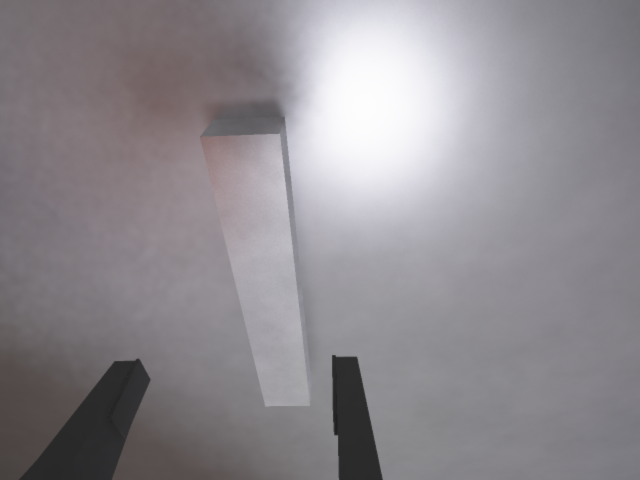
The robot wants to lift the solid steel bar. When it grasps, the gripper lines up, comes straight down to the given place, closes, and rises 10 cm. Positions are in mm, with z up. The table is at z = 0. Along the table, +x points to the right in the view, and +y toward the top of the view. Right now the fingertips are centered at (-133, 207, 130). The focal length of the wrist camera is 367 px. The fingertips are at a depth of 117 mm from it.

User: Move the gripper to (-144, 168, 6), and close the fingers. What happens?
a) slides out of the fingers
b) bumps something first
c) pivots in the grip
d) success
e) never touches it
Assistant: c

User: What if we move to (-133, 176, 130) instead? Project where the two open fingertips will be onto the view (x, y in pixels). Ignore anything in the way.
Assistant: (169, 419) and (330, 417)

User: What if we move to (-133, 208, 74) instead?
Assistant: (195, 258) and (330, 254)
